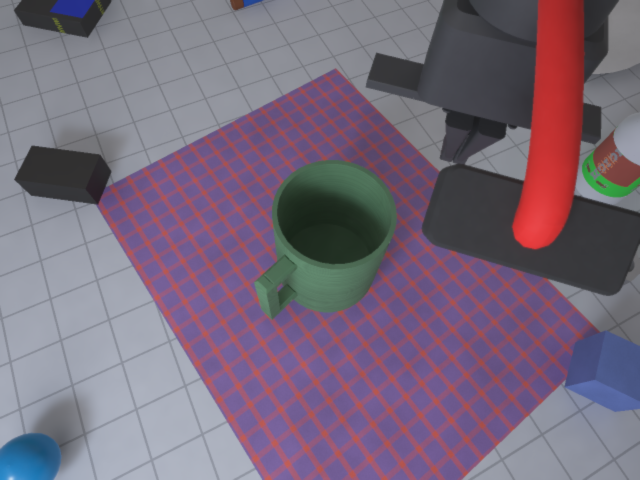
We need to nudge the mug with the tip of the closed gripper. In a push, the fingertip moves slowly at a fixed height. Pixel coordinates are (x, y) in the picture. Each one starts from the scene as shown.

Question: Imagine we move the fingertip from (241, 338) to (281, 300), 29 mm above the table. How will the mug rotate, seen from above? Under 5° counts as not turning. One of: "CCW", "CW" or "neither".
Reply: neither

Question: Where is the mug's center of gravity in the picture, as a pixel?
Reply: (324, 250)

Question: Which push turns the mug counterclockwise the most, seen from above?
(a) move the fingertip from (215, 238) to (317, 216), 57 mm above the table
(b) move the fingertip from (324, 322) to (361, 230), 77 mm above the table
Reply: (b)
